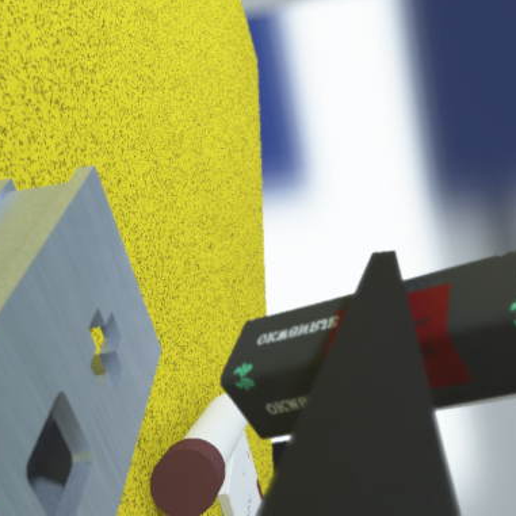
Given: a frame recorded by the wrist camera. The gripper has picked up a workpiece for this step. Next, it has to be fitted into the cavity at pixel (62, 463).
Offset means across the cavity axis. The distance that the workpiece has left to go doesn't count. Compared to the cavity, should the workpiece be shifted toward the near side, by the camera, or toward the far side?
Toward the near side, 17 mm.
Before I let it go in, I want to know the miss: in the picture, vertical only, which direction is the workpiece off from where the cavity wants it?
Up
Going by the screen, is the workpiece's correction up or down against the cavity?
The correction is down on the screen.
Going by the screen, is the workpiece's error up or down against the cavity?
The error is up on the screen.
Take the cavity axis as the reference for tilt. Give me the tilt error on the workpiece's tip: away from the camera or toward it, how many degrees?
Away from the camera, 23°
